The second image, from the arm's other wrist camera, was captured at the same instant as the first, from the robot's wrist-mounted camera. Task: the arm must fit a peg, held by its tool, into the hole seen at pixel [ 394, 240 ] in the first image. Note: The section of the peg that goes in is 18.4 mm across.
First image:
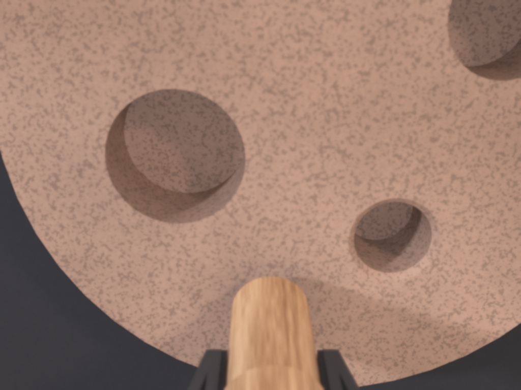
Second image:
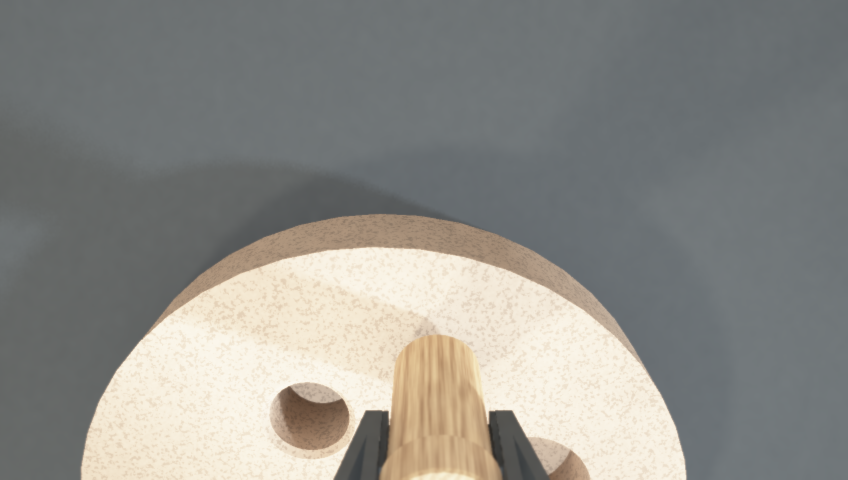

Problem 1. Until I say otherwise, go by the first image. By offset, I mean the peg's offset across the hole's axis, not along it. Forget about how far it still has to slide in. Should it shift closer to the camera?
Yes
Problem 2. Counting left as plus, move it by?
-32 mm
